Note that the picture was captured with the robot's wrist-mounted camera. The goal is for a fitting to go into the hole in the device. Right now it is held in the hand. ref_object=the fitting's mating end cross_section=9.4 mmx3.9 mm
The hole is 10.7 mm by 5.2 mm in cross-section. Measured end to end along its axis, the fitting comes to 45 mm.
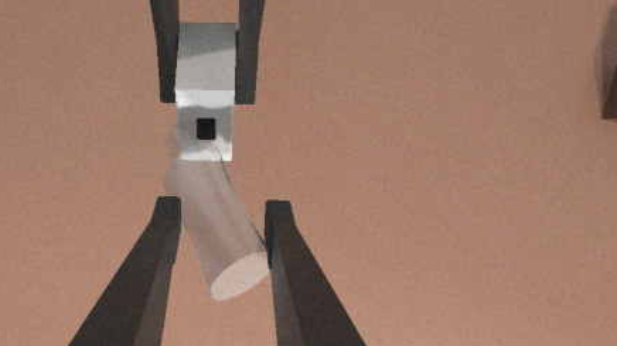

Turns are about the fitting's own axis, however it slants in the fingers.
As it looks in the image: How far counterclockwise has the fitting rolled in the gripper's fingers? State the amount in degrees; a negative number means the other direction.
-14
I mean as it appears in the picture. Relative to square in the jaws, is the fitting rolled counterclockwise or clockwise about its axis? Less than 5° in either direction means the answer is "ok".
clockwise
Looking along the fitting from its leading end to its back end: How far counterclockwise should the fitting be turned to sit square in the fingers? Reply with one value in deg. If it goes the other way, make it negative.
-14
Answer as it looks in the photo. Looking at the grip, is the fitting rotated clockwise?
yes
